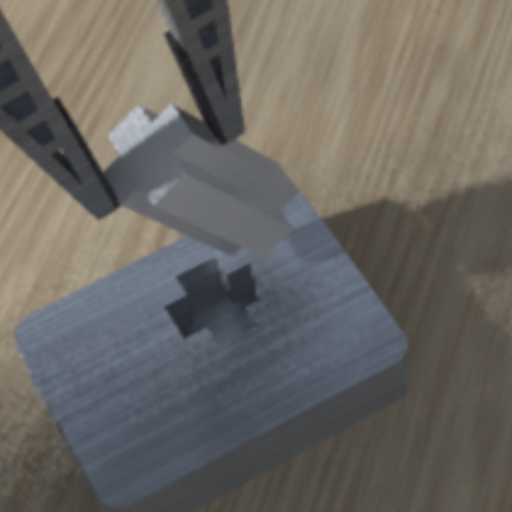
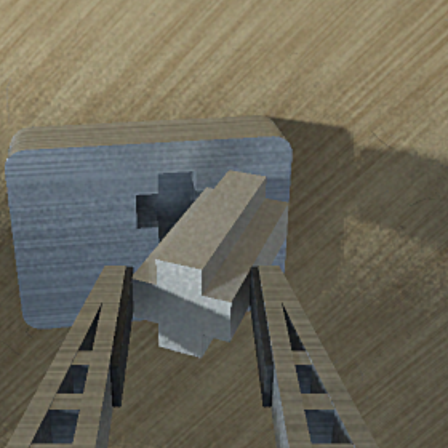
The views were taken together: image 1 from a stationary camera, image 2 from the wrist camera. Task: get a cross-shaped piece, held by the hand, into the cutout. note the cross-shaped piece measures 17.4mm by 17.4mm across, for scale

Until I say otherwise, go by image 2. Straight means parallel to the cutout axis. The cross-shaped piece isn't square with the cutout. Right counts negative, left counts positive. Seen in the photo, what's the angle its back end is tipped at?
29°
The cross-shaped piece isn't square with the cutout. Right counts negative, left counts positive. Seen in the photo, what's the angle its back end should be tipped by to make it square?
-29°
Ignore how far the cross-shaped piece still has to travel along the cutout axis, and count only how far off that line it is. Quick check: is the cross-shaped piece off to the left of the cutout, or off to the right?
It's off to the right.
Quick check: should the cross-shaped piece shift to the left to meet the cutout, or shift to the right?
It should shift to the left.
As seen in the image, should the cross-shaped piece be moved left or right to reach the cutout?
Left
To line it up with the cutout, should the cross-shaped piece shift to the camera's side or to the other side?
the other side
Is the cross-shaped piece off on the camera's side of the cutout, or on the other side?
the camera's side
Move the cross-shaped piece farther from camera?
Yes
